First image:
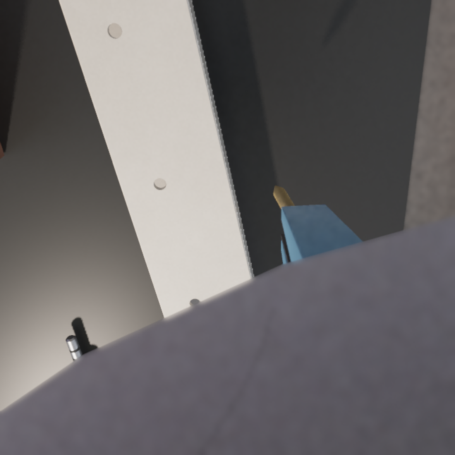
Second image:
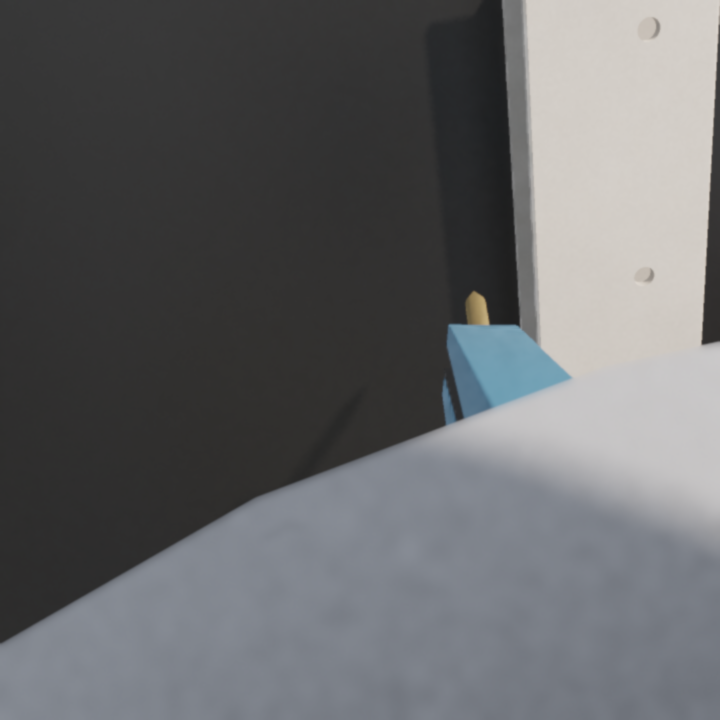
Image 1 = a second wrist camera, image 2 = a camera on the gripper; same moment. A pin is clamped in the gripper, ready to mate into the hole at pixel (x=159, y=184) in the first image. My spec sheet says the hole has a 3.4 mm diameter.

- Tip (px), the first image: (275, 186)
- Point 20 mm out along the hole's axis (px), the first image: (151, 216)
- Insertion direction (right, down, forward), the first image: [-0.03, -0.44, 0.90]
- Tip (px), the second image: (473, 292)
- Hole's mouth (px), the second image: (644, 276)
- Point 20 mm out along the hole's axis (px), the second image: (692, 325)
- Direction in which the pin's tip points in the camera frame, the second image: [0.07, -0.44, 0.89]
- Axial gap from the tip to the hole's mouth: 7.1 mm
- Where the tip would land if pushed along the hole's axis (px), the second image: (467, 276)
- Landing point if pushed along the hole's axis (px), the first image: (272, 176)
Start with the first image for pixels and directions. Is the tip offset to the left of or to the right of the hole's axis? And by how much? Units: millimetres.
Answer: Right, 29.4 mm
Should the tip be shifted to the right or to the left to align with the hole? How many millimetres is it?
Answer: Left, 29.4 mm
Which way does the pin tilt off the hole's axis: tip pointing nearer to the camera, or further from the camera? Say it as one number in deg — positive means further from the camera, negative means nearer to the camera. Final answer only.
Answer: 0
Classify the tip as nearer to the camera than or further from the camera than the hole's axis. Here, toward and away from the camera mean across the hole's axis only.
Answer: Nearer
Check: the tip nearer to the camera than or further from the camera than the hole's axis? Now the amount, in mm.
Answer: Nearer, 1.8 mm
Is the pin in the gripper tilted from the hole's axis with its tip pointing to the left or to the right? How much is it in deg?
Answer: Left, 6°
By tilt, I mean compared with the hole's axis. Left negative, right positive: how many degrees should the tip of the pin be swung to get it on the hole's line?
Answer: 6°
